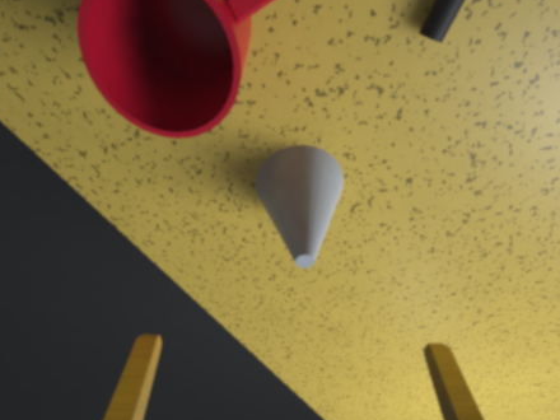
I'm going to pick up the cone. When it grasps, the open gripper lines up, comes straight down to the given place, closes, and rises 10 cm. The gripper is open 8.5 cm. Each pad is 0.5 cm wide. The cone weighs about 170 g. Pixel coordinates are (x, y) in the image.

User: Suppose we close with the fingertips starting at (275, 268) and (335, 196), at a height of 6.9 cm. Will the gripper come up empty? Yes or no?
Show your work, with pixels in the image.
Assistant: Way in: clear.
The fingers overlap it by 2.7 cm from their tips.
Width at the pads: 3.1 cm
Once gripped, the pads press on it about 20° from head-on.
Weight: about 170 g
Center of mass: (300, 204), 0.1 cm horizontally from the middle of where it's gripped
The pads can hold that.
Answer: No
